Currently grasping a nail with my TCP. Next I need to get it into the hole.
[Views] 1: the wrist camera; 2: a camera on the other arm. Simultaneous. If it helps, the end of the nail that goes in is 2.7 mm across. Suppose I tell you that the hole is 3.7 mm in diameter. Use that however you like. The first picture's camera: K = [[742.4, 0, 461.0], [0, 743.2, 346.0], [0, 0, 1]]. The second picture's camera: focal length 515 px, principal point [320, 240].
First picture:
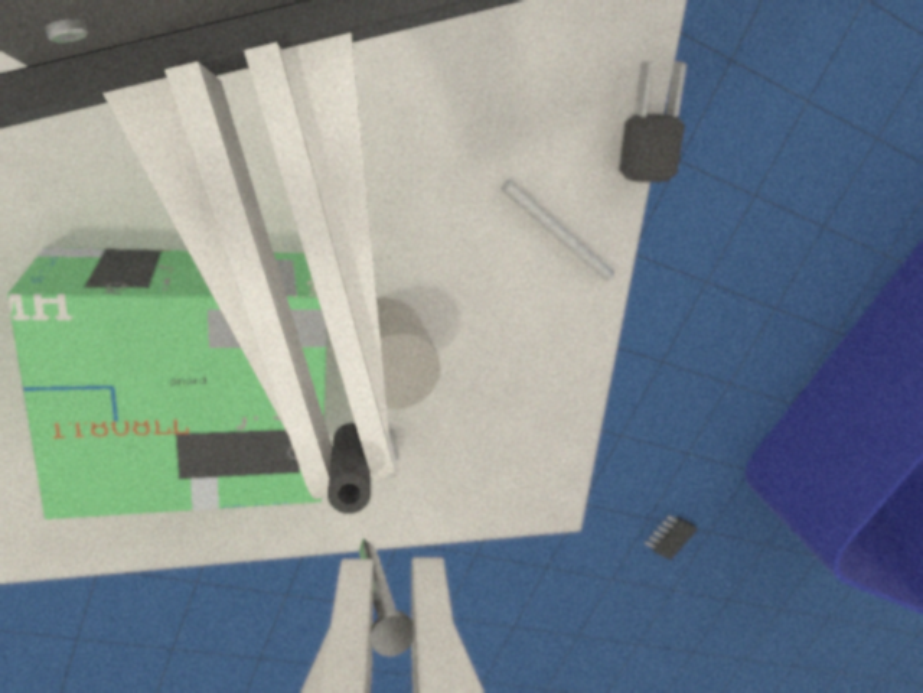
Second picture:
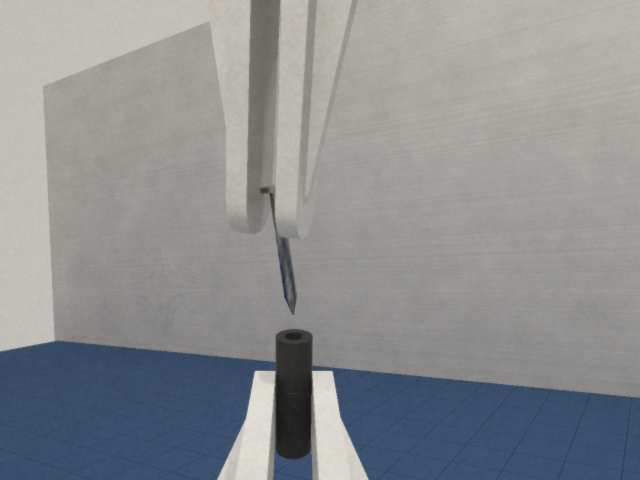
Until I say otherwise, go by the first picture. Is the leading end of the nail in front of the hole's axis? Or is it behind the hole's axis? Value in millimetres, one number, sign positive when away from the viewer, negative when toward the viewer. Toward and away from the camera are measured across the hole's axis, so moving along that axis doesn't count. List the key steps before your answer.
The first picture: tip at [363, 538], hole at [349, 494]
The second picture: tip at [293, 314], hole at [294, 336]
Let g be the gap along the axis, d the offset away from the first picture's camera, and s the offset to the right in the first picture
s ≈ 2.4 mm
In the first picture it looks 7.1 mm out along the axis: 0.43 g + 0.9 d - 0.02 s = 7.1
In the second picture it looks 4.3 mm out along the axis: 0.92 g + 0.37 d + 0.11 s = 4.3
Solving: g = 1.5 mm, d = 7.2 mm
Answer: +7.2
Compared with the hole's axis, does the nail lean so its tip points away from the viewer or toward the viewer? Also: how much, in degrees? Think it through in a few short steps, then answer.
Tip at [363, 538]
20 mm back along its center line: [384, 608]
If it were straight, that would be at [363, 611]
The difference has a component of 1.7 px toward the viewer
At about 6.52 px/mm, that's 1.7 / 6.52 = 0.3 mm
Its tail end leans asin(0.3 / 20) = 1° that way, so its tip points away from the viewer
Answer: Away, 1°
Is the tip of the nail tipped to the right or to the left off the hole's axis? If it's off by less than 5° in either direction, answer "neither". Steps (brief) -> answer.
Tip at [363, 538]
20 mm back along its center line: [384, 608]
If it were straight, that would be at [363, 611]
The difference has a component of 21.4 px to the right
At about 7.4 px/mm, that's 21.4 / 7.4 = 2.9 mm
Its tail end leans asin(2.9 / 20) = 8° that way, so its tip points to the left
Answer: Left
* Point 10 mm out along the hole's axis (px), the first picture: [348, 523]
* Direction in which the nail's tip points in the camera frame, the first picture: [-0.27, -0.23, 0.94]
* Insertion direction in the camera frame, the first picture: [-0.13, -0.24, 0.96]
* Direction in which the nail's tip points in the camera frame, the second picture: [0.12, 0.97, 0.19]
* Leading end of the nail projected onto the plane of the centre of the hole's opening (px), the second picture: [293, 321]
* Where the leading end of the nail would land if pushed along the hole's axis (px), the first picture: [363, 534]
